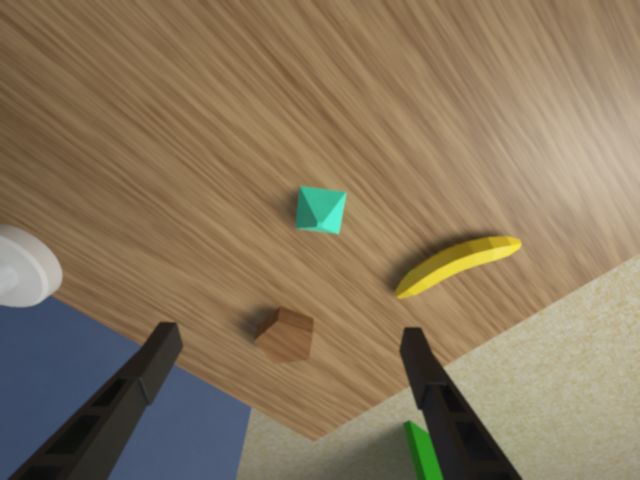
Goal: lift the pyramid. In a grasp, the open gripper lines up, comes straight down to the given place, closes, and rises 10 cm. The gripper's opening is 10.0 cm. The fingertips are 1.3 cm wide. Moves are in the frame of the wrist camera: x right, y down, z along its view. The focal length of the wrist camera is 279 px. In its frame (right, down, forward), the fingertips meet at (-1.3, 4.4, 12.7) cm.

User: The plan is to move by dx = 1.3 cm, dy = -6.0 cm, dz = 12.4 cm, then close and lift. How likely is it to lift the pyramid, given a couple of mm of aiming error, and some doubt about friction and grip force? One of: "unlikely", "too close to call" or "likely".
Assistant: too close to call

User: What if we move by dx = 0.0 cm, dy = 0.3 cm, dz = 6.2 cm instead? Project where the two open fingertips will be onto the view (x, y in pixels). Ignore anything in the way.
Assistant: (227, 308) and (374, 311)

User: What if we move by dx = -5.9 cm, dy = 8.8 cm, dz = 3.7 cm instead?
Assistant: (111, 463) and (282, 466)

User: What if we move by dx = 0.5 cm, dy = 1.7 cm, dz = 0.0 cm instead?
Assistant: (191, 372) and (411, 376)

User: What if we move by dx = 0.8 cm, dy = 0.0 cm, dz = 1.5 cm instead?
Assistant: (212, 324) and (409, 328)

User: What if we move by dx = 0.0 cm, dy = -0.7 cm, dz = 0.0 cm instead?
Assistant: (181, 319) and (401, 324)

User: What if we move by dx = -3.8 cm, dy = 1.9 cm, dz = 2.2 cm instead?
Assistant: (131, 355) and (318, 359)

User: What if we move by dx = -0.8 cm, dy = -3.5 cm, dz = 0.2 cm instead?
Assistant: (165, 257) and (383, 263)

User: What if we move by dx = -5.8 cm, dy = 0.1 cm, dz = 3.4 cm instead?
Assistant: (109, 316) and (283, 320)
